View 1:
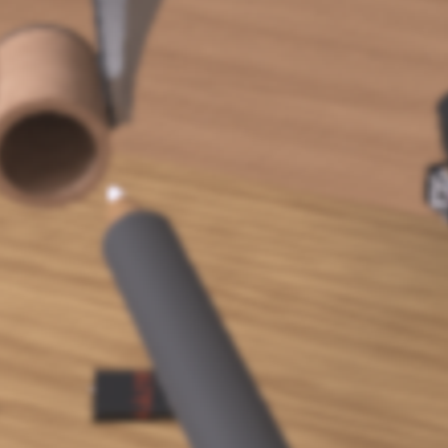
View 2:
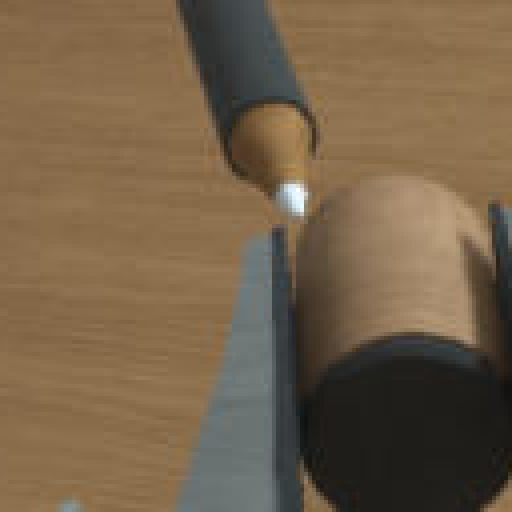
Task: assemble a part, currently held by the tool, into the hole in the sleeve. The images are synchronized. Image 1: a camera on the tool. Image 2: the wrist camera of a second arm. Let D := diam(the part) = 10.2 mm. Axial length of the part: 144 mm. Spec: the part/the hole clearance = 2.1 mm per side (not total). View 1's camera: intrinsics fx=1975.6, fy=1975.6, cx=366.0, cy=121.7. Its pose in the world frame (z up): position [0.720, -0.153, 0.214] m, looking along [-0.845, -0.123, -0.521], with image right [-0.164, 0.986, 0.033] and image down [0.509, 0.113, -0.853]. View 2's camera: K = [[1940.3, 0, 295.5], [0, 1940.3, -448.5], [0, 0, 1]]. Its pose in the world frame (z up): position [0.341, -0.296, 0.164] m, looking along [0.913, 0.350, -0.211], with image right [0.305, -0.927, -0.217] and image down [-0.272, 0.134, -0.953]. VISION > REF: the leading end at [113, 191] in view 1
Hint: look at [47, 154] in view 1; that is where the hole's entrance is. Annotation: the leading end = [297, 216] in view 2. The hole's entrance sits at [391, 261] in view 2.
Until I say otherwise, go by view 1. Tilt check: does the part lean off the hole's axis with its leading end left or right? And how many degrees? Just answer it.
left, 10.3°
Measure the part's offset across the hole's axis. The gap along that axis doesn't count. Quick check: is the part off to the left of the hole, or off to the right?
It's off to the right.
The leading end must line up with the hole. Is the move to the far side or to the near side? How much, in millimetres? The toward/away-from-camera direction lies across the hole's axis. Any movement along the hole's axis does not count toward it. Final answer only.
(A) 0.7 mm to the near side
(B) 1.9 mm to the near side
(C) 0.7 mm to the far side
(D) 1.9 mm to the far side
A
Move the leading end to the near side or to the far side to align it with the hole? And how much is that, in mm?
near side, 0.7 mm
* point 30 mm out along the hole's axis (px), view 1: [53, 268]
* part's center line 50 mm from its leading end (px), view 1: [212, 391]
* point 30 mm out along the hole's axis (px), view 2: [372, 92]
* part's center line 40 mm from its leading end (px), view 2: [229, 28]
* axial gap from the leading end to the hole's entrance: 10.8 mm
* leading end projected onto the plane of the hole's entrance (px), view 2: [300, 284]
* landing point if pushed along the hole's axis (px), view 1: [109, 153]
